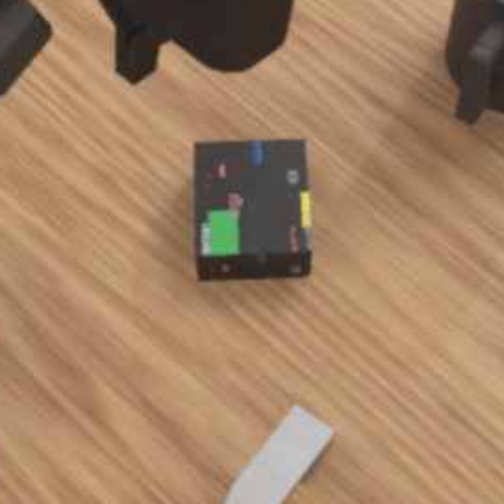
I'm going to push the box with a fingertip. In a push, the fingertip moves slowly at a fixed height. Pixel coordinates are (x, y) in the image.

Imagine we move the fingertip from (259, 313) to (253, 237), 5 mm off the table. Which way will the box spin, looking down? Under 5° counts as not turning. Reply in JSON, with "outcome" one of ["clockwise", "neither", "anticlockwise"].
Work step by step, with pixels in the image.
In the image, it goes mostly up.
The center of mass is at (251, 209). Projected to the push's height, it's at (251, 218).
The push's line passes through the center of mass.
Pushing up, through the center of mass, slides it with almost no turn.
Answer: {"outcome": "neither"}
